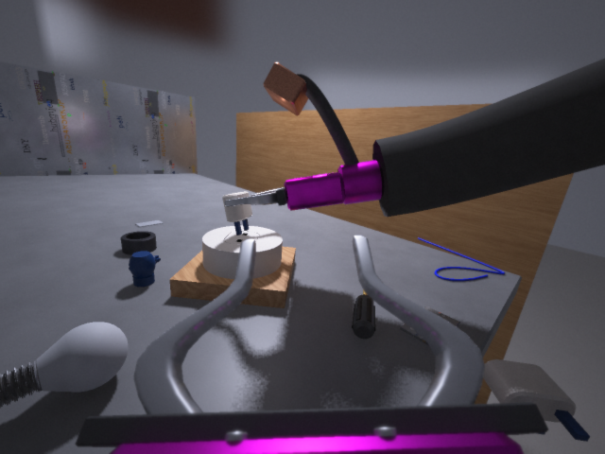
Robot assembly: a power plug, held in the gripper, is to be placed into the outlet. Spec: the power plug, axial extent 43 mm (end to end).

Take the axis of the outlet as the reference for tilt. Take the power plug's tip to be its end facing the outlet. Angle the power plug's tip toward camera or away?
away
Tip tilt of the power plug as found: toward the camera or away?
As found, the tip is tilted 9° toward the camera.
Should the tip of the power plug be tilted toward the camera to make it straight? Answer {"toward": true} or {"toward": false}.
{"toward": false}
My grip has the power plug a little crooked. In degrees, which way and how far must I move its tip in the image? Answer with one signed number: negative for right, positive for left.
11°
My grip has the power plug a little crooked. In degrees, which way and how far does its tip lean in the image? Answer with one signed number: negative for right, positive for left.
-11°
